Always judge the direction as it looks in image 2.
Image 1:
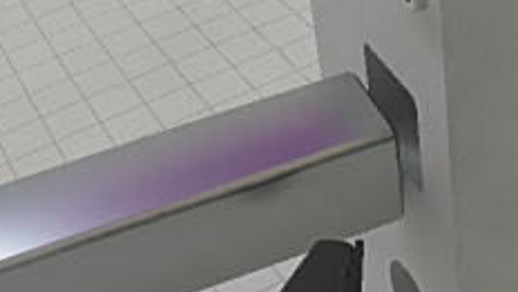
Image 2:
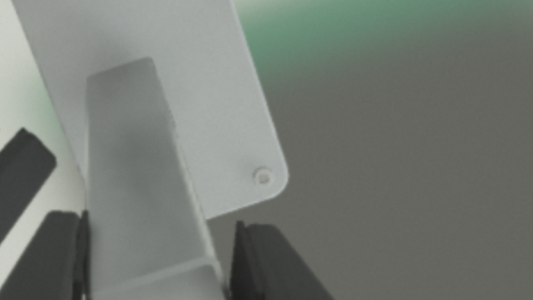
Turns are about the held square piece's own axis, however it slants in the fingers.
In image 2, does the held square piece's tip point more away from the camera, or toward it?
Away
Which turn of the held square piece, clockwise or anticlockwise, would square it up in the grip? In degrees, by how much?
Clockwise, 23°
